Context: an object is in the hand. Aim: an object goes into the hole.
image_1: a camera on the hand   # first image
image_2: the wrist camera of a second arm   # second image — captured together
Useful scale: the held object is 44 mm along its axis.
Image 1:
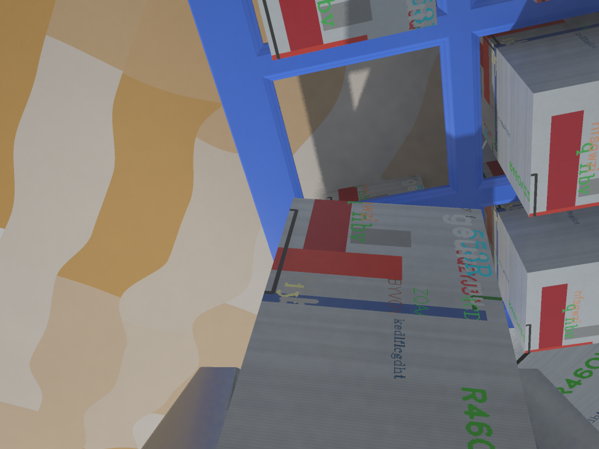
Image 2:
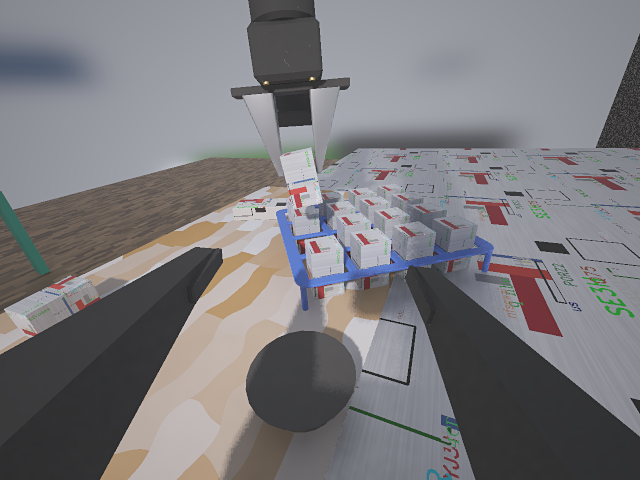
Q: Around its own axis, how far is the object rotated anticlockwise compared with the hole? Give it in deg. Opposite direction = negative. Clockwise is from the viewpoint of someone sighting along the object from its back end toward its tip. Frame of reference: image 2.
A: -11
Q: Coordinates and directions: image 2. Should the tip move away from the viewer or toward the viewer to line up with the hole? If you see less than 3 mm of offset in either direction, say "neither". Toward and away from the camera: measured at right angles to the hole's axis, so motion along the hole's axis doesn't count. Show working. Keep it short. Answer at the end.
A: Image 2: tip at (308, 201), hole at (313, 243)
Image 1: tip at (379, 276), hole at (367, 139)
Let g be the gap along the axis, d the offset away from image 2's camera, and s the offset to the right in image 2
s ≈ -2.3 mm
In image 2 it looks 37.6 mm out along the axis: 0.89 g + 0.46 d = 37.6
In image 1 it looks 20.8 mm out along the axis: 0.48 g - 0.86 d + 0.18 s = 20.8
Solving: g = 42.7 mm, d = -0.8 mm
Answer: neither
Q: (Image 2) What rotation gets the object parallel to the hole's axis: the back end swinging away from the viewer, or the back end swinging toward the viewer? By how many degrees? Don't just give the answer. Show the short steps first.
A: If it were straight, the object would be seen about 71° from end-on
It's seen about 75° from end-on
Its back end leans 75 - 71 = 4° away from the viewer, so its tip points toward the viewer
Answer: 4° toward
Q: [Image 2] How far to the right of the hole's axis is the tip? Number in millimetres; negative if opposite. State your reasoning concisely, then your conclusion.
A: Tip at (308, 201), hole at (313, 243)
Gap along the axis ≈ 42.6 mm
Pushed straight in, it lands at (311, 243)
Its miss has a component of 2.3 px to the left
Scale that way ≈ 1.02 px/mm
Offset = 2.3 / 1.02 = 2.3 mm
Answer: -2.3
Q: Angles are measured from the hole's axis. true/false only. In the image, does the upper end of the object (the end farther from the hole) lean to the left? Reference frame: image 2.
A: true
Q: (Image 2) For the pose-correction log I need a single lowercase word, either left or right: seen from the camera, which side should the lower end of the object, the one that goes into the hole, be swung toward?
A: left
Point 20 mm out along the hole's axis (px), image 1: (377, 190)
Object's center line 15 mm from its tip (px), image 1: (376, 347)
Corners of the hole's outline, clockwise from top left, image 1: (272, 82), (440, 47), (450, 188), (307, 214)
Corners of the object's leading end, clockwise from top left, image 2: (294, 201), (321, 195), (322, 202), (293, 209)
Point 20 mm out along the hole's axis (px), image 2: (312, 224)
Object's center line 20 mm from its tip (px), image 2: (302, 180)
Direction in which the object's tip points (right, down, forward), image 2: [0.21, 0.90, 0.39]
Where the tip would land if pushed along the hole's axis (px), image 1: (356, 142)
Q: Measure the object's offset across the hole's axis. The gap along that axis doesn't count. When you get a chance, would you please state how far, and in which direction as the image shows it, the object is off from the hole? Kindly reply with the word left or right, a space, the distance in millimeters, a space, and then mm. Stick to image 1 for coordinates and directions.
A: left 2.4 mm
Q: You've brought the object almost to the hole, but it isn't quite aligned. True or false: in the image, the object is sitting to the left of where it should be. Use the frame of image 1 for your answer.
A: True
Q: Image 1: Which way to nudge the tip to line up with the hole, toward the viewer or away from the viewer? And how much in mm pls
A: 0.2 mm toward
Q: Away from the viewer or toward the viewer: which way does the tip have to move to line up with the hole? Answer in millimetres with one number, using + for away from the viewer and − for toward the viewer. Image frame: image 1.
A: -0.2
